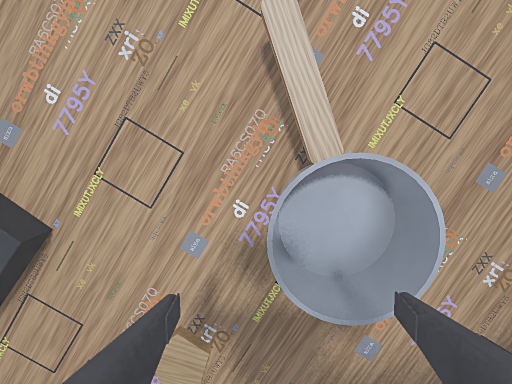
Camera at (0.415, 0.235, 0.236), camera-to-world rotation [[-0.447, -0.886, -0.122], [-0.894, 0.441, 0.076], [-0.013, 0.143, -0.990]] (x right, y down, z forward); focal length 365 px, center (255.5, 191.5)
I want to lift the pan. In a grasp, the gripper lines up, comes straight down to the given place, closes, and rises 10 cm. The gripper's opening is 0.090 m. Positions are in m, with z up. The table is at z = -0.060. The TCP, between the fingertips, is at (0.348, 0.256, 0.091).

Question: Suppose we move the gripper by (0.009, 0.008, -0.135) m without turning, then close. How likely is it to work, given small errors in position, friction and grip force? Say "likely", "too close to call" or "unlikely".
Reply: likely

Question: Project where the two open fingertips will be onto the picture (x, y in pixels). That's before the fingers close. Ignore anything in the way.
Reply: (202, 222) and (317, 221)

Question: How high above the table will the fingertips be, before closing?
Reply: 0.016 m
